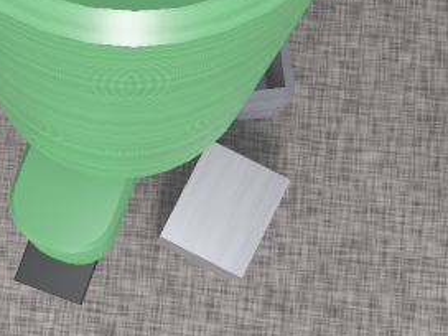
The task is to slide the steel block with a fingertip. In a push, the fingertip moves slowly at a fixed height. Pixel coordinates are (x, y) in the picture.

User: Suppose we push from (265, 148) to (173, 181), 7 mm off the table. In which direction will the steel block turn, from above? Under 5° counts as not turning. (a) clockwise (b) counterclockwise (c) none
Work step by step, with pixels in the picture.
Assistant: In the picture, it goes mostly left.
The center of mass is at (220, 212). Projected to the push's height, it's at (217, 215).
The push's line passes above the center of mass.
Pushing left, above the center of mass, turns it counterclockwise.
Answer: b
